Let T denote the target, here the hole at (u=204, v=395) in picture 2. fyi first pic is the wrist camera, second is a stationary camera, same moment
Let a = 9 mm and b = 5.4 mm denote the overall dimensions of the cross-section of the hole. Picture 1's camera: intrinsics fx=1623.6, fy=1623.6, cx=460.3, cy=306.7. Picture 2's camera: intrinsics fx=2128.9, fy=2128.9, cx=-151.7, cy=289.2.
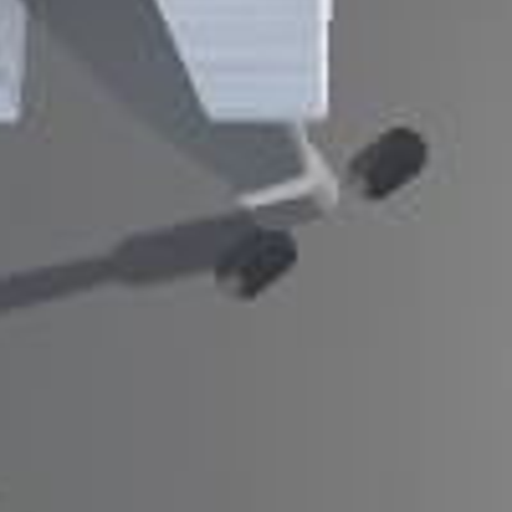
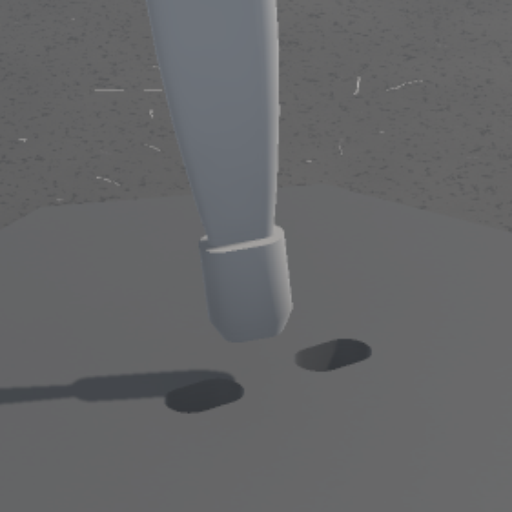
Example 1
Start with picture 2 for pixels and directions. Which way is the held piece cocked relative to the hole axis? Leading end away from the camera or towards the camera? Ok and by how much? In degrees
0 deg
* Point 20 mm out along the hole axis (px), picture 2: [205, 223]
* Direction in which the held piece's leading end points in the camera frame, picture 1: [0.11, 0.19, 0.98]
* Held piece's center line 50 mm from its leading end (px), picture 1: [145, 13]
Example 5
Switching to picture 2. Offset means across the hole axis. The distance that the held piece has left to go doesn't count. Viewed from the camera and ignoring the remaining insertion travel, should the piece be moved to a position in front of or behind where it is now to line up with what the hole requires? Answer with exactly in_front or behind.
in_front
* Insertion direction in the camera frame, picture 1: [-0.02, 0.20, 0.98]
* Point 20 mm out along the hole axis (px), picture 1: [231, 210]
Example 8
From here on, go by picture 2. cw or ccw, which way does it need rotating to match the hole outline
ccw
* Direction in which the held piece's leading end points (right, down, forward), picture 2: [0.19, 0.88, 0.43]
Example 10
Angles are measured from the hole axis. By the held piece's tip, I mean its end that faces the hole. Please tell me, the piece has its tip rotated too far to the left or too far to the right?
Too far to the right.
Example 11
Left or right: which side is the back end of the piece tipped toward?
Left
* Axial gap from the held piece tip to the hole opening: 5.5 mm
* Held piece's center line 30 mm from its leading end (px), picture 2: [219, 67]
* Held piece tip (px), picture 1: [299, 205]
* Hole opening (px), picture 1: [255, 262]
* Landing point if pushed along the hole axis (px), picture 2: [251, 377]
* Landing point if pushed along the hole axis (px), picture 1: [303, 219]
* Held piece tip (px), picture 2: [252, 331]
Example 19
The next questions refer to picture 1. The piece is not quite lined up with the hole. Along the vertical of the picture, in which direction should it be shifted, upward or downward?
Downward
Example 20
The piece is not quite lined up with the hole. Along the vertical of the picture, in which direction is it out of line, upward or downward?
Upward
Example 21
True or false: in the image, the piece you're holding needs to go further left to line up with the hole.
True
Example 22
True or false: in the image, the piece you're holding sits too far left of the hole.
False
